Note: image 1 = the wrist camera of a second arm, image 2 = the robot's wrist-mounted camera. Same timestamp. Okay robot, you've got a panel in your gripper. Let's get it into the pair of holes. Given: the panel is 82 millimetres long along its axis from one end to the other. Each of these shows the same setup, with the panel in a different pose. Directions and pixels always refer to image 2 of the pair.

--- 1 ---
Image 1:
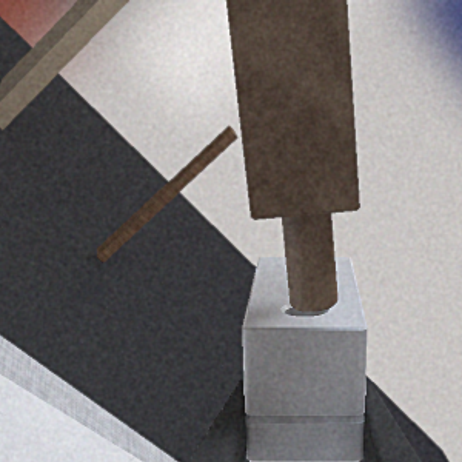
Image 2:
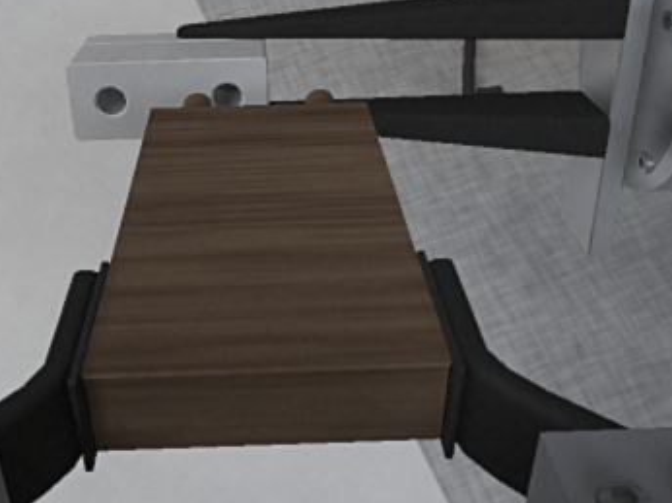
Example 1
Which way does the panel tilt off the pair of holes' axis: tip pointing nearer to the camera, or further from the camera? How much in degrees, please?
nearer, 5 degrees
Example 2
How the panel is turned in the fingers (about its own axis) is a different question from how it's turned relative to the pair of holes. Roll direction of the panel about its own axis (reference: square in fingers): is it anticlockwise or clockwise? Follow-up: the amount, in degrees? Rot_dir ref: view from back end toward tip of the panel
0 degrees
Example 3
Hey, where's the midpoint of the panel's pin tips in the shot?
(258, 102)
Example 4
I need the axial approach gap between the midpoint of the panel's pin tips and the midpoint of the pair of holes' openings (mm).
7 mm

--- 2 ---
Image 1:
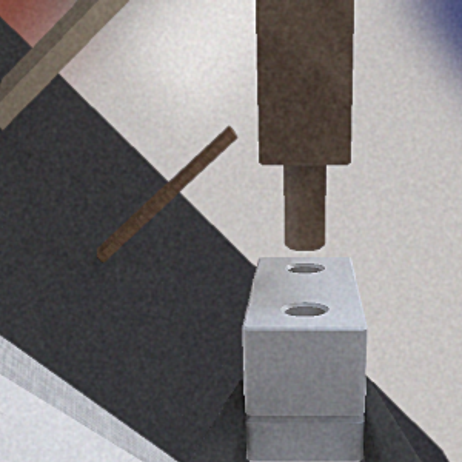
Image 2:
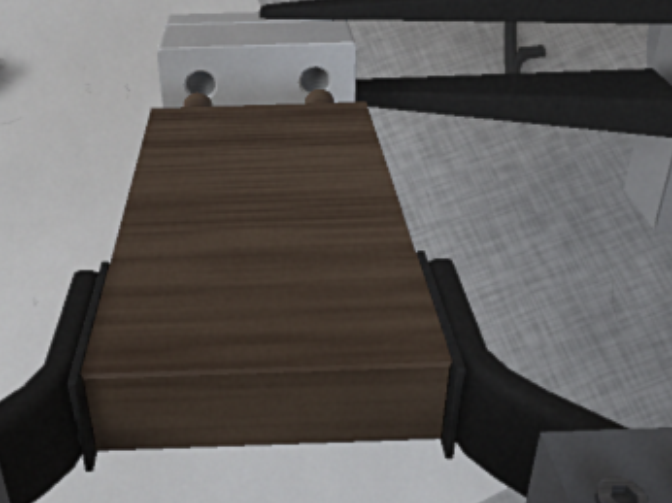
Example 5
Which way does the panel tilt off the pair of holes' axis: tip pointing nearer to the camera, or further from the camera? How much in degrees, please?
0 degrees
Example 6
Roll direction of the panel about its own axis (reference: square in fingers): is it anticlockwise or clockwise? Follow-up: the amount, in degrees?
0 degrees
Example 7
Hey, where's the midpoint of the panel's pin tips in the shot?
(258, 102)
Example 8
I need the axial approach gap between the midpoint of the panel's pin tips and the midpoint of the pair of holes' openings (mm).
10 mm
